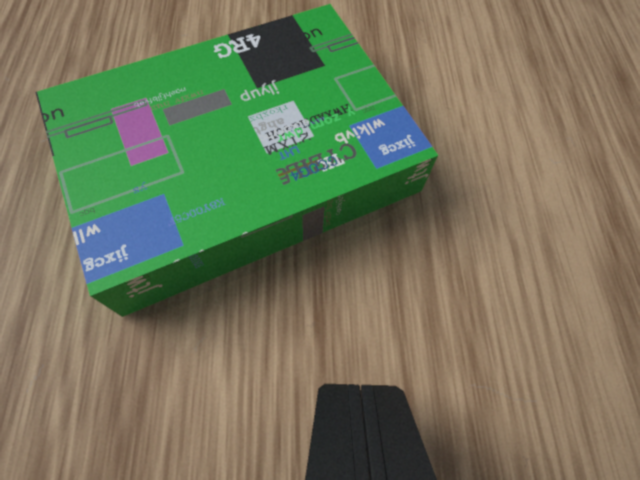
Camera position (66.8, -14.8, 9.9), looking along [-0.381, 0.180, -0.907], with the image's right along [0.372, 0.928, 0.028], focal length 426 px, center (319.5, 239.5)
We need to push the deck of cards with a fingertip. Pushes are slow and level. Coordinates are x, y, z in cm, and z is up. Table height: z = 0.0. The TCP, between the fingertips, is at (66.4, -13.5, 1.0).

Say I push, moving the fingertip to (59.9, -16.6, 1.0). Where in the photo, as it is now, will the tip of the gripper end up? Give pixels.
(130, 176)

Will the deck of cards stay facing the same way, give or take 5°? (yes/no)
no
